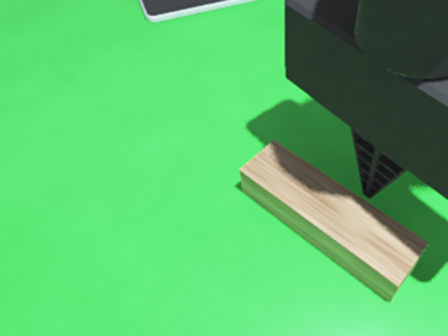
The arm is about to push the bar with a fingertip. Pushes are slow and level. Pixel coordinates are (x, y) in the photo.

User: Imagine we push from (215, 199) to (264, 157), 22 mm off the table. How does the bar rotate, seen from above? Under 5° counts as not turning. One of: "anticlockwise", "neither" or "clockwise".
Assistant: clockwise
